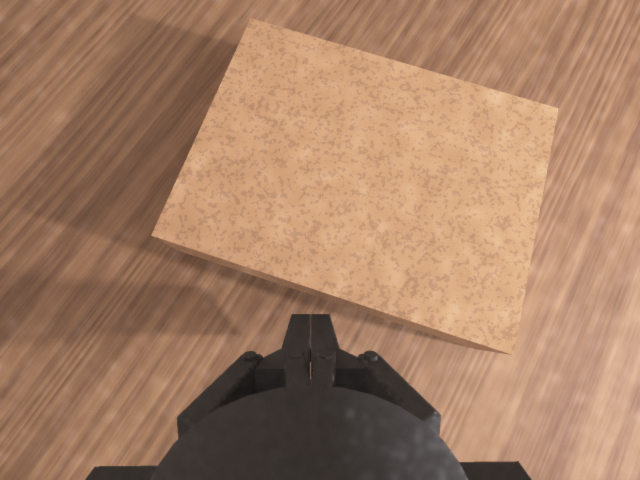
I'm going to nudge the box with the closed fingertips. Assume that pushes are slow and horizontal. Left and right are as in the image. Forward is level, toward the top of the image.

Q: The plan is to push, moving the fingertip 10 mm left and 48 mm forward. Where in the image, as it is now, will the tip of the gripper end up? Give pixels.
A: [291, 234]

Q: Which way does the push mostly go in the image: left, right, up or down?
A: up

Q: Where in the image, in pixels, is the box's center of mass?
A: [362, 182]

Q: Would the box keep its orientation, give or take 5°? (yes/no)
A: no

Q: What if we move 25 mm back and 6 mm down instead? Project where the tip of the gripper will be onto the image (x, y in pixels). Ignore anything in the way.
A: [310, 390]
